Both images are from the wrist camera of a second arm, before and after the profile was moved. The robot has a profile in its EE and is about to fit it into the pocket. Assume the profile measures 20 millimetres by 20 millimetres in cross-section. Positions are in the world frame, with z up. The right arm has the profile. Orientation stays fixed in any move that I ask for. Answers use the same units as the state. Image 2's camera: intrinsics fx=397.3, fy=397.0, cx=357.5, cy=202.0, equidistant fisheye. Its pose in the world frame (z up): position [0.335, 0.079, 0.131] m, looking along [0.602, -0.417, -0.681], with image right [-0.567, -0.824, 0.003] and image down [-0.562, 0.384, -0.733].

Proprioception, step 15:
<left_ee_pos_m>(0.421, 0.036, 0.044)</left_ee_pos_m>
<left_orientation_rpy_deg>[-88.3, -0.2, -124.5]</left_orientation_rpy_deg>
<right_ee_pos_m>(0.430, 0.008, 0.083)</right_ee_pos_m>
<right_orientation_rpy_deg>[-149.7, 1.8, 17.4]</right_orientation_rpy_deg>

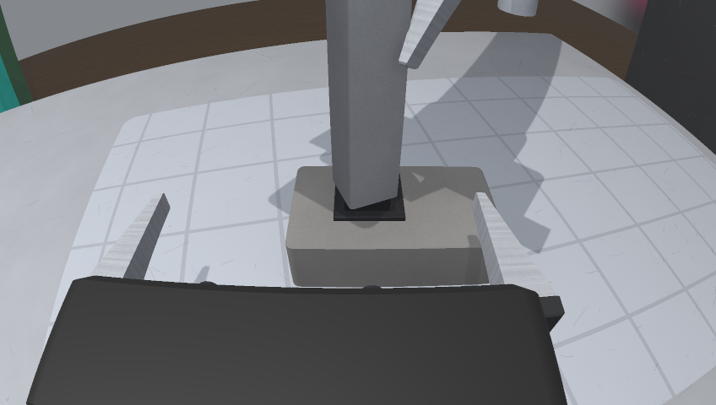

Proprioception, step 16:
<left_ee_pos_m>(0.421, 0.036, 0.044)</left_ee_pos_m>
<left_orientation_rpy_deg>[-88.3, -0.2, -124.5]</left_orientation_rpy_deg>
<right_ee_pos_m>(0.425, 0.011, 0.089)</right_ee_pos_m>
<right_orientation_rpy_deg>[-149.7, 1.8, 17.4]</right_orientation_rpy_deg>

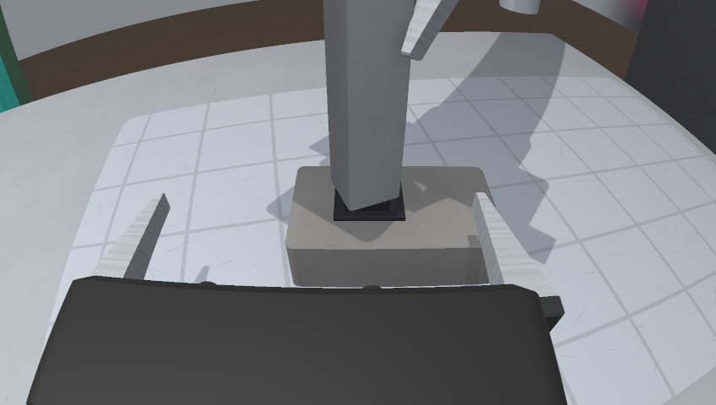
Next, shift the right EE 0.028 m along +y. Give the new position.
(0.425, 0.039, 0.089)
